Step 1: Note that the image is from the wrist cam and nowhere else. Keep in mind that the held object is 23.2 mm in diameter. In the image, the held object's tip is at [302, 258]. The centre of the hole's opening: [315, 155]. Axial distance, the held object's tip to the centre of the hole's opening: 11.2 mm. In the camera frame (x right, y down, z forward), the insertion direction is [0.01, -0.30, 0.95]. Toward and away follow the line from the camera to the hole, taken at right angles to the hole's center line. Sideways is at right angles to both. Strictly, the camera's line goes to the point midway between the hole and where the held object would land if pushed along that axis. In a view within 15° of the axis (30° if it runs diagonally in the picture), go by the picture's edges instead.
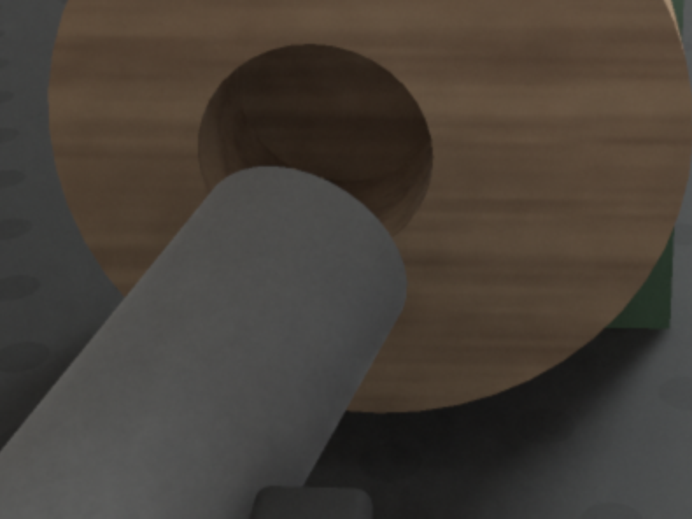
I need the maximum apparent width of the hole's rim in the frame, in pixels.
236 px
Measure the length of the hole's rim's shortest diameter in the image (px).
213 px
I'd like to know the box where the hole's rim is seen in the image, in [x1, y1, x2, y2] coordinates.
[198, 44, 432, 260]
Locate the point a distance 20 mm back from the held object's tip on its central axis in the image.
[206, 399]
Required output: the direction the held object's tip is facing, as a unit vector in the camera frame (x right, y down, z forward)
[0.30, -0.49, 0.82]
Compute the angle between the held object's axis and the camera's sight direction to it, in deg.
49°
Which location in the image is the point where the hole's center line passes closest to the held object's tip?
[297, 200]
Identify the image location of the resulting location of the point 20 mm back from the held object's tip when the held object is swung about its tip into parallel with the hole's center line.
[264, 365]
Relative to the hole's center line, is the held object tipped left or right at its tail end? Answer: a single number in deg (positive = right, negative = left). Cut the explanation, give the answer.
-11
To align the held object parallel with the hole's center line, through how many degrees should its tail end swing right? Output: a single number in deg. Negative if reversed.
11
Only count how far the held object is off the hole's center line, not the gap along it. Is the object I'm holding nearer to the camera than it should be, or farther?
It's farther than it should be.
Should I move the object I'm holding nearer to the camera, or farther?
I should move it nearer.
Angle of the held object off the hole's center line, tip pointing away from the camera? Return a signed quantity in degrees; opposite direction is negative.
-19
